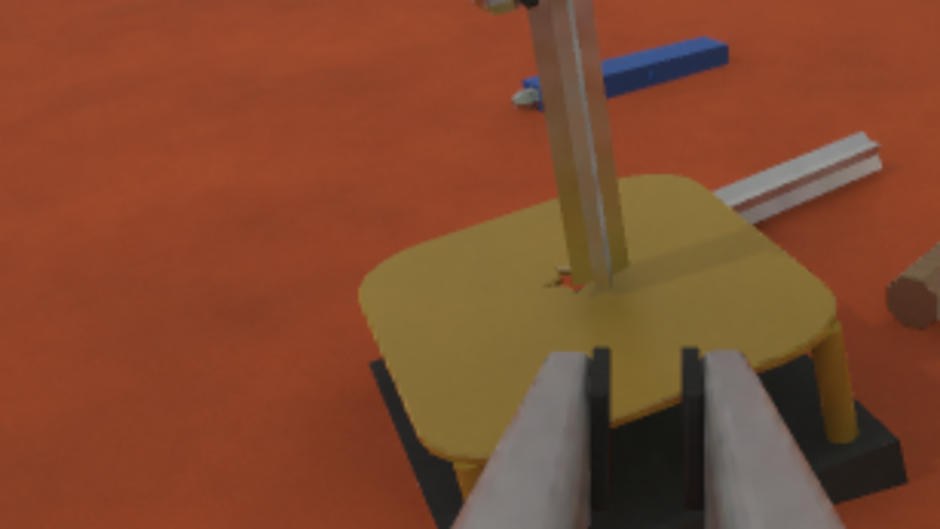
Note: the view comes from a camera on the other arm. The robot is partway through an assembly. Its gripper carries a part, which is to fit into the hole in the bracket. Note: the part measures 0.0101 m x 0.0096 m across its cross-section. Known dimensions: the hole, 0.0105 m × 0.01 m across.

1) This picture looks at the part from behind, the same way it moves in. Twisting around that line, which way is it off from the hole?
Counterclockwise.
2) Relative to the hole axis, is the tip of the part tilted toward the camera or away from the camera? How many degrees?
9° away
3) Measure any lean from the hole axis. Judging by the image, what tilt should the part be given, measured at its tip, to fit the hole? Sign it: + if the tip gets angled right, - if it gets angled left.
3°
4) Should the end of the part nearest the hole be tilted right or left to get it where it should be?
right
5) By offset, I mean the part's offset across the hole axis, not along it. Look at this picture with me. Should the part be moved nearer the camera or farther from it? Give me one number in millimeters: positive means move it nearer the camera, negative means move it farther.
-6.7 mm
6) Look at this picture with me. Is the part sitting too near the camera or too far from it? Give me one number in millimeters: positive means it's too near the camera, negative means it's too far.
+6.7 mm
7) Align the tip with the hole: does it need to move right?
No
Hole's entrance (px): x=577, y=275
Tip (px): x=597, y=271
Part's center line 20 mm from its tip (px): x=582, y=169
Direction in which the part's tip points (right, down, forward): [0.12, 0.84, 0.53]
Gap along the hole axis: 3.1 mm
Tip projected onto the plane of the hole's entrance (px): x=601, y=287
